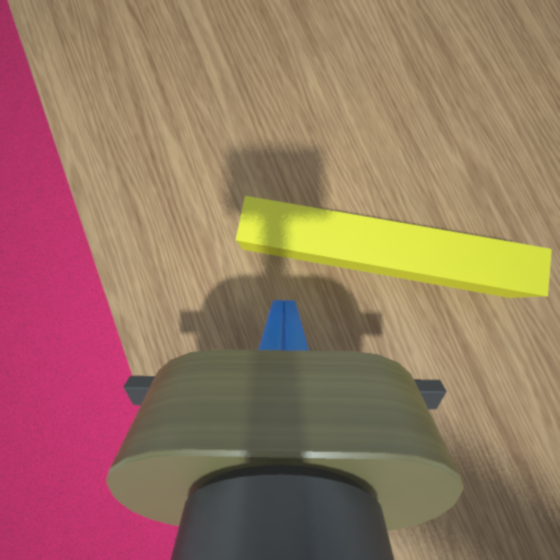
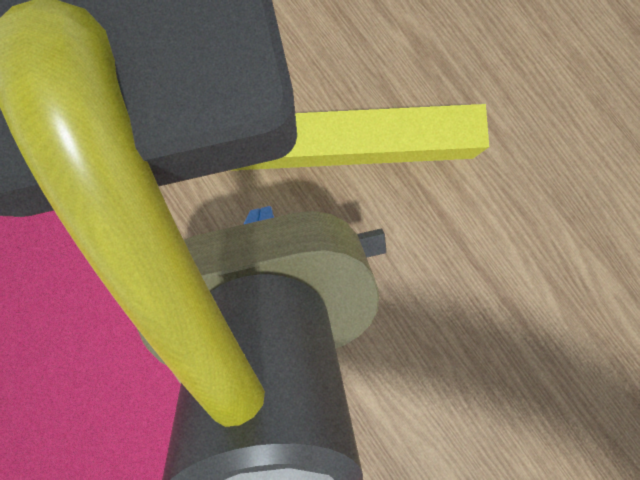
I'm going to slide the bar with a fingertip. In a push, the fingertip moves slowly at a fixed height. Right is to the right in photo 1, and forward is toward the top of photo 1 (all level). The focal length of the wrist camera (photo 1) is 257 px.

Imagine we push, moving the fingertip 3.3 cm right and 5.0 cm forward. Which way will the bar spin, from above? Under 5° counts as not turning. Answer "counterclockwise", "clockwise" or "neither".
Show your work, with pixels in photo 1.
The push goes from [283, 302] to [338, 220].
In photo 1, it goes mostly up.
The center of mass is at [383, 249].
The push's line passes left of the center of mass.
Pushing up, left of the center of mass, turns it clockwise.
Answer: clockwise
